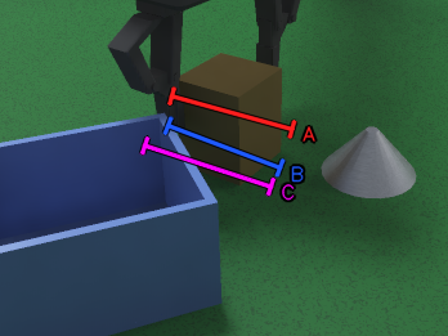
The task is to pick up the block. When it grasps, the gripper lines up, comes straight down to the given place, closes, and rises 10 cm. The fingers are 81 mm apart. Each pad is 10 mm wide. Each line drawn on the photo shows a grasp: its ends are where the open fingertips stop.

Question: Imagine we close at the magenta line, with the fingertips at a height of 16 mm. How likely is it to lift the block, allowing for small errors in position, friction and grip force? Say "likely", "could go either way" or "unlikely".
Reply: unlikely
